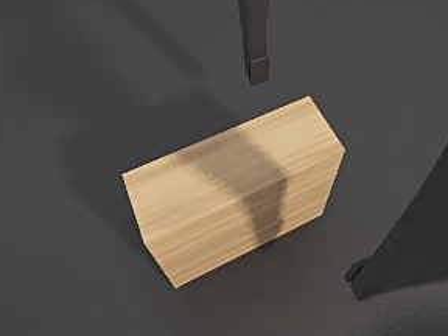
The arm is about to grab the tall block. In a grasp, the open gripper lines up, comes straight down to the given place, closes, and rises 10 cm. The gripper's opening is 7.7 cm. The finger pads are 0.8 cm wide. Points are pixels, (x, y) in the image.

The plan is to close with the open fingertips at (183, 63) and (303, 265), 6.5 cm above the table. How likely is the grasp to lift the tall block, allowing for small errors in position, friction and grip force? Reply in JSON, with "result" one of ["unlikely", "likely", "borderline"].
{"result": "unlikely"}
